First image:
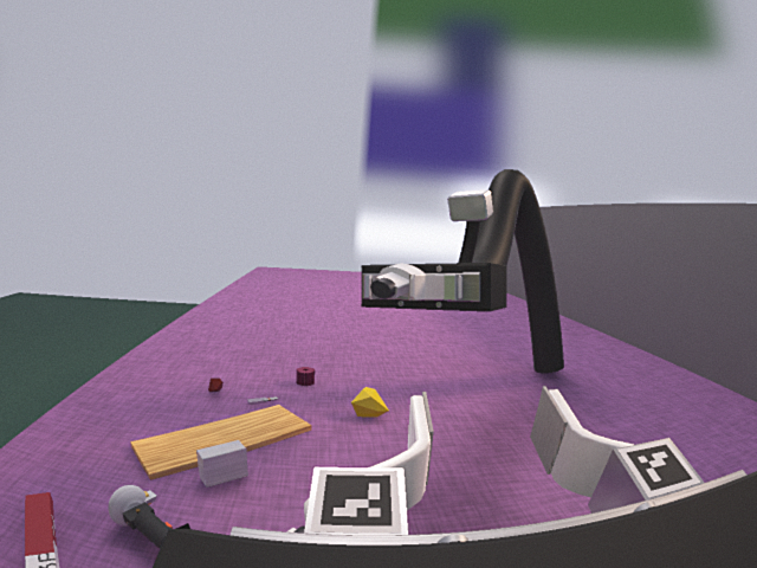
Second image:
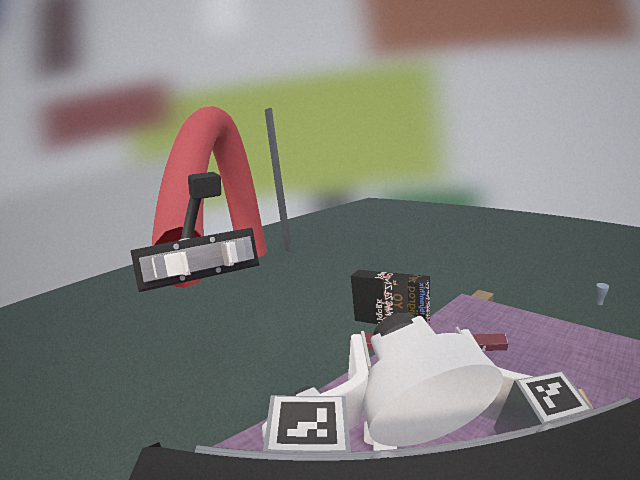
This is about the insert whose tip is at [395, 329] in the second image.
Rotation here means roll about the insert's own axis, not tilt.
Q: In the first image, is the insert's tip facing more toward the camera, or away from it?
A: toward
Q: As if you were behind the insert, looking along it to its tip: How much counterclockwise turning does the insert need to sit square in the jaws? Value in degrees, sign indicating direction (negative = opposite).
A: -24
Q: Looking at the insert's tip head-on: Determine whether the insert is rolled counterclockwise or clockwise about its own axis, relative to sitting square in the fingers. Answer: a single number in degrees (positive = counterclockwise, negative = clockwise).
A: -24
